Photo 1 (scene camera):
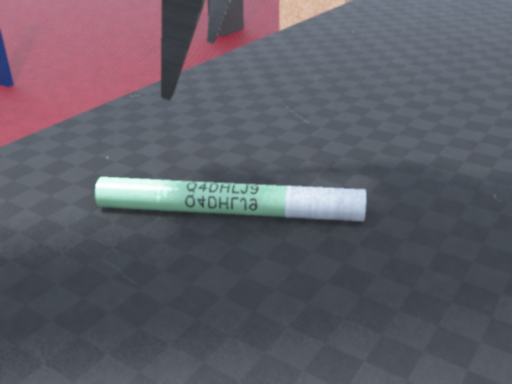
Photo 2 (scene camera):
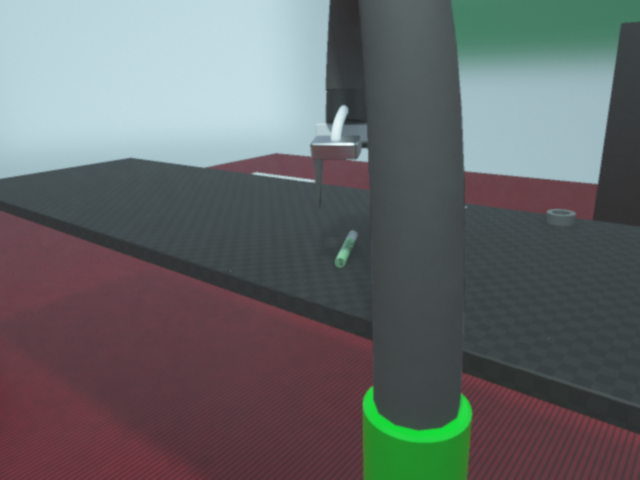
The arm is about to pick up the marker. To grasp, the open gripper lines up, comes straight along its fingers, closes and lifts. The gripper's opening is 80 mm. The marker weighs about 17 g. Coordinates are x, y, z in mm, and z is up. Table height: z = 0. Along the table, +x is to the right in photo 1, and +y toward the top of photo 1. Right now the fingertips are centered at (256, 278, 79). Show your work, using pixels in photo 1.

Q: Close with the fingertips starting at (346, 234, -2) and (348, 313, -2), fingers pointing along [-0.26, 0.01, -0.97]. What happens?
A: Open fingertips: (385, 261) and (362, 179)
Their height above the table: -2 mm
Way in: a finger hits the table at (365, 176).
Answer: A finger hits the table on the way in.
